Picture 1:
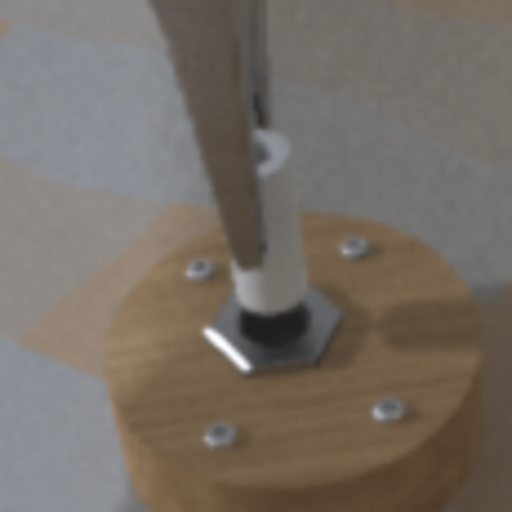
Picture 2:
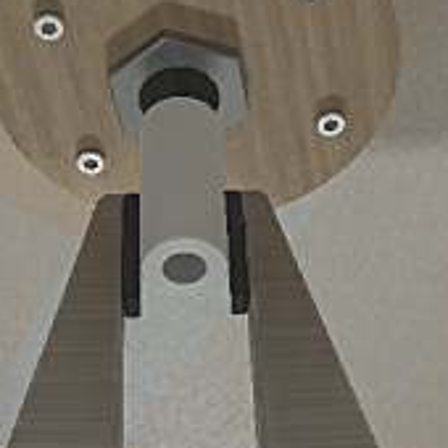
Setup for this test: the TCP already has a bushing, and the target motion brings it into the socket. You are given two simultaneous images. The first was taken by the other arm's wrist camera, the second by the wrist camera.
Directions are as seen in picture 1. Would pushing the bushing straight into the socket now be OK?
Yes. It's lined up and straight, so slide it straight in.
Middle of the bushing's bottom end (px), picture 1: (272, 287)
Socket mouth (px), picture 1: (274, 319)
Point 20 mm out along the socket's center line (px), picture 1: (260, 226)
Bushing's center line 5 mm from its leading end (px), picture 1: (268, 264)
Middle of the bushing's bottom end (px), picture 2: (180, 128)
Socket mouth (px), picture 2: (179, 98)
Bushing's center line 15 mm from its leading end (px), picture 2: (182, 200)
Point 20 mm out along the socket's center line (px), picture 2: (182, 192)
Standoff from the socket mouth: 7.0 mm
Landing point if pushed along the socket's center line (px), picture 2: (179, 96)
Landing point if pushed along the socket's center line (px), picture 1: (276, 319)
